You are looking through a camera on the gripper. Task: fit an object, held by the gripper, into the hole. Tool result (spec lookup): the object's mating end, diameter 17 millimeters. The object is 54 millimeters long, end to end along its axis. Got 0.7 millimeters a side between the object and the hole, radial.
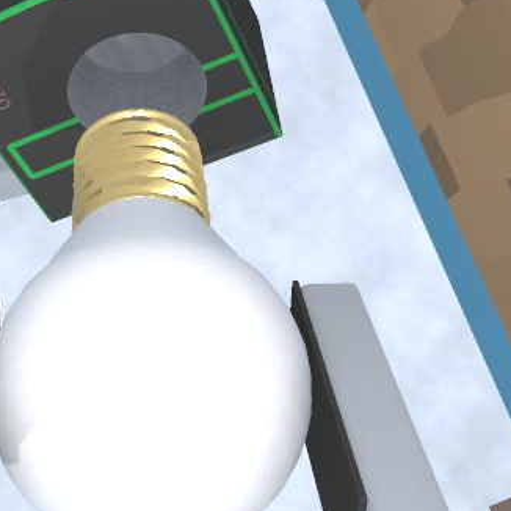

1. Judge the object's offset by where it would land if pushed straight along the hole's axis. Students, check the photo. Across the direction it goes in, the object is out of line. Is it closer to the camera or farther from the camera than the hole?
Farther
